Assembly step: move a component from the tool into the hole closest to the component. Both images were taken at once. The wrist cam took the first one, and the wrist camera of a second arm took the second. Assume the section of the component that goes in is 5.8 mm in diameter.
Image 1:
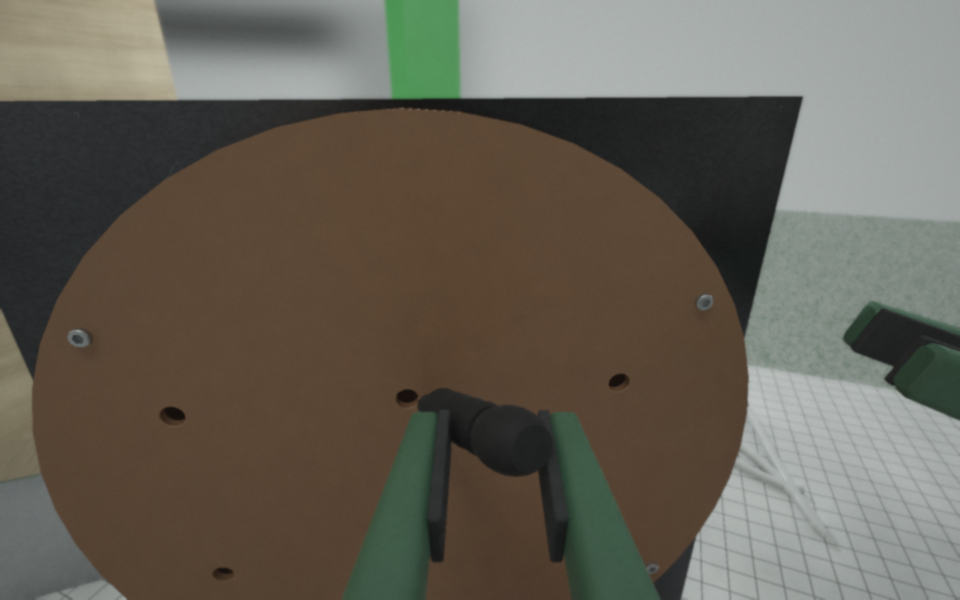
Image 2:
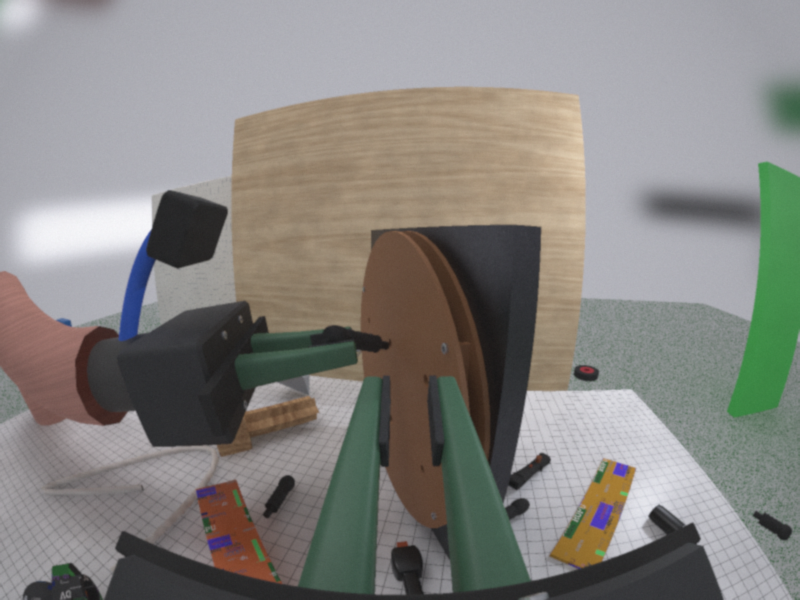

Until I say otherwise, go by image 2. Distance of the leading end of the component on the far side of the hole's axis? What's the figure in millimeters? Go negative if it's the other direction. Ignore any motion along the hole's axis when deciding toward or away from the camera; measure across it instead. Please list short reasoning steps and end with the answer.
Image 2: tip at (386, 345), hole at (390, 343)
Image 1: tip at (426, 404), hole at (407, 399)
Let g be the gap along the axis, d the offset away from image 2's camera, and s the offset downward in image 2
s ≈ 1.3 mm
In image 2 it looks 2.5 mm out along the axis: 0.96 g + 0.27 d = 2.5
In image 1 it looks 5.4 mm across the axis (right is positive): -0.9 d + 0.44 s = 5.4
Solving: g = 4.1 mm, d = -5.4 mm
So: -5.4

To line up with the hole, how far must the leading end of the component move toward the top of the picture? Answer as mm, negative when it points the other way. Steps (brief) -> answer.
Tip at (386, 345), hole at (390, 343)
Gap along the axis ≈ 4.1 mm
Pushed straight in, it lands at (392, 345)
Its miss has a component of 2.0 px toward the bottom of the picture
Scale that way ≈ 1.46 px/mm
Offset = 2.0 / 1.46 = 1.4 mm
So: 1.4

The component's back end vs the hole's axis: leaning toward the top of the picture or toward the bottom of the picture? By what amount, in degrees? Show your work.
Tip at (386, 345)
30 mm back along its center line: (352, 339)
If it were straight, that would be at (342, 350)
The difference has a component of 9.6 px toward the top of the picture
At about 1.59 px/mm, that's 9.6 / 1.59 = 6.0 mm
Its back end leans asin(6.0 / 30) = 12° that way, so its tip points toward the bottom of the picture
So: 12° up

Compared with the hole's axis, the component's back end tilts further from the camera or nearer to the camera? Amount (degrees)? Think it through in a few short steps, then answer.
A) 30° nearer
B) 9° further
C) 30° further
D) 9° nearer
If it were straight, the component would be seen about 75° from end-on
It's seen about 45° from end-on
Its back end leans 75 - 45 = 30° nearer to the camera, so its tip points further from the camera
So: A
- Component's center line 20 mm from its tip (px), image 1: (459, 418)
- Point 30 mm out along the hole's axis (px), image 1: (404, 476)
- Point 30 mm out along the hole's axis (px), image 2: (347, 347)
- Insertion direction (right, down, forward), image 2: [0.95, -0.07, 0.31]
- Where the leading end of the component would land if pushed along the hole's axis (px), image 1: (426, 396)

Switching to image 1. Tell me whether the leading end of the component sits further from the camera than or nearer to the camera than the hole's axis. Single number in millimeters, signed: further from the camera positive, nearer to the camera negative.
-0.9

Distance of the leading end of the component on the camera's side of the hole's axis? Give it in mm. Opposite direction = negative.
0.9
